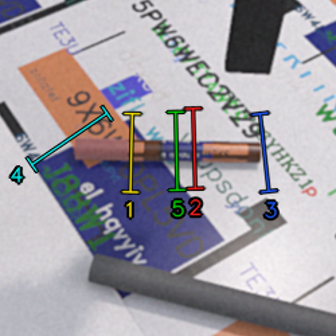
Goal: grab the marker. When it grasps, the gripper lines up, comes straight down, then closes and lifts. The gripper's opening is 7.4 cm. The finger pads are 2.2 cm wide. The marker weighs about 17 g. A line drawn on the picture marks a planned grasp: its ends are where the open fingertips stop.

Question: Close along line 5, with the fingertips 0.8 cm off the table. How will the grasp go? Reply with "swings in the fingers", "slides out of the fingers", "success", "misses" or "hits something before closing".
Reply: success
